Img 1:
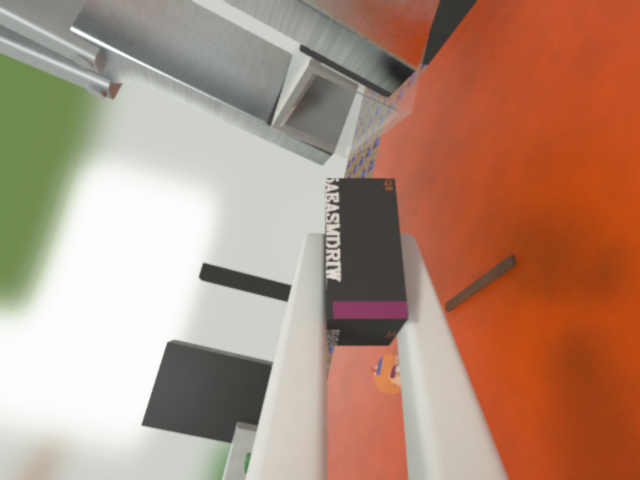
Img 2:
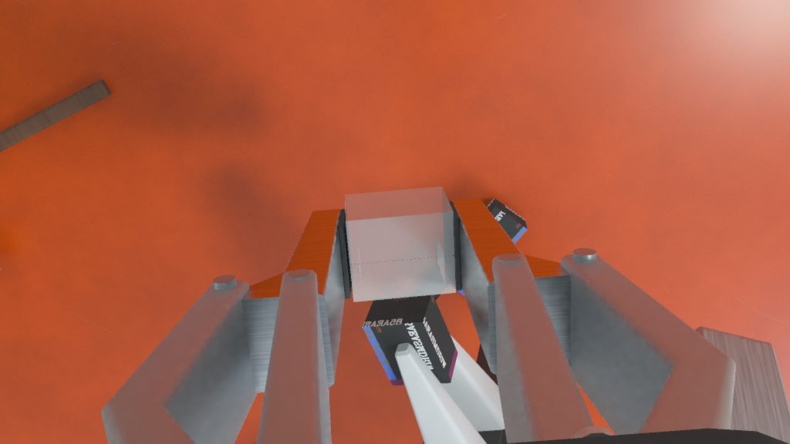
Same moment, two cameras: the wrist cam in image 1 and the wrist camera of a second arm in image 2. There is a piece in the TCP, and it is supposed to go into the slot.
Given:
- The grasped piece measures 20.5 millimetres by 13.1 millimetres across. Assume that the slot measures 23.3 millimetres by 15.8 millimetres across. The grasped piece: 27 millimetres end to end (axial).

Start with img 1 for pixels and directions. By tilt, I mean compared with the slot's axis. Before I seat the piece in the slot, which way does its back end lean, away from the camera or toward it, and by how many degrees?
Toward the camera, by 14 degrees.
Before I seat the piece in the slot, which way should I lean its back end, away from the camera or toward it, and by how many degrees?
Away from the camera, by 14 degrees.
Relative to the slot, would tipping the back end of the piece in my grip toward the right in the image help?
No
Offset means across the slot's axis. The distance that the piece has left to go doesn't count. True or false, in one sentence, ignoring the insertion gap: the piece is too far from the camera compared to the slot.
True, it is too far from the camera.
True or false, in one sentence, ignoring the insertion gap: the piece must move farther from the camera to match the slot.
False, it must not move farther from the camera.
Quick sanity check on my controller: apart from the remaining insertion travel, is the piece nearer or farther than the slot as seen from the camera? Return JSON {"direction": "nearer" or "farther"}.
{"direction": "farther"}
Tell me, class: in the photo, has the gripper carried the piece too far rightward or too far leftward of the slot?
It has carried it too far rightward.
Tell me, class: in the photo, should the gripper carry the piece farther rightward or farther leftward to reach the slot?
It should carry it farther leftward.
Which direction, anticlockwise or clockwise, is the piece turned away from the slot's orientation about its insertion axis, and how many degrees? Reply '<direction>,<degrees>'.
anticlockwise,22
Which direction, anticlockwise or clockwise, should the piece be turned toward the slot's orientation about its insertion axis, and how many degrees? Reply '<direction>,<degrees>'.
clockwise,22
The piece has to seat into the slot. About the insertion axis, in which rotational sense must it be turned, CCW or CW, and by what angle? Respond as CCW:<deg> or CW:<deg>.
CW:22
